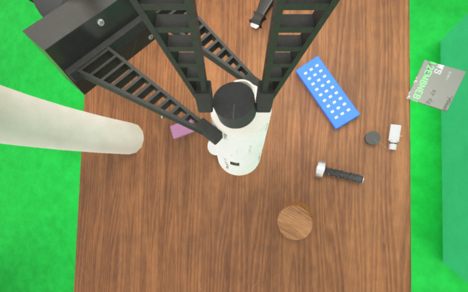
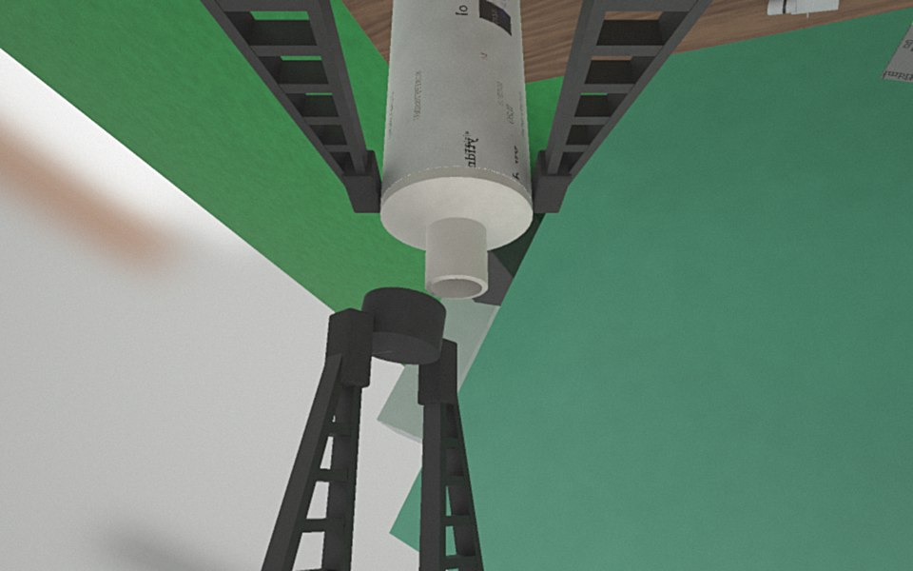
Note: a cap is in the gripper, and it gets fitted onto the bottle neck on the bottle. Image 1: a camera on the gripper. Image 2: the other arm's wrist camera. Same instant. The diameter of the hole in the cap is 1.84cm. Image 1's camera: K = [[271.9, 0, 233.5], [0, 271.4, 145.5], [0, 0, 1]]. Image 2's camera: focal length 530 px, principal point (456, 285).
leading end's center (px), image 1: (236, 111)
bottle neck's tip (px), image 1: (241, 90)
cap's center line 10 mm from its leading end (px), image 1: (234, 102)
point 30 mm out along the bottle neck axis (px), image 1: (243, 55)
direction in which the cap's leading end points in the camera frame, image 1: [0.15, 0.35, 0.92]
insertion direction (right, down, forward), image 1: [0.00, 0.39, 0.92]
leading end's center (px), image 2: (405, 306)
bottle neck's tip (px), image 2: (456, 288)
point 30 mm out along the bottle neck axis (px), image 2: (456, 405)
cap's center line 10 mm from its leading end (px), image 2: (398, 340)
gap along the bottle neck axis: 1.9 mm
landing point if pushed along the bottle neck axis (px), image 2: (405, 299)
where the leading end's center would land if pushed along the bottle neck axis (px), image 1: (236, 112)
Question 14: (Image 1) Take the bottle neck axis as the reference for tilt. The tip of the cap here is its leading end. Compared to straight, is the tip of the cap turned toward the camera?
No
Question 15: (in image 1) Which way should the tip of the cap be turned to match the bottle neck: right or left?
Left
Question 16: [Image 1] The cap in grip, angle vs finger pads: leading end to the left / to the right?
right
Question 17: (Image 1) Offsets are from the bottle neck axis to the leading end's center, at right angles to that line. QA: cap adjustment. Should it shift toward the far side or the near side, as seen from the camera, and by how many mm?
Far side, 15.8 mm
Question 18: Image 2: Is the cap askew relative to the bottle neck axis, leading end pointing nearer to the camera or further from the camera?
further
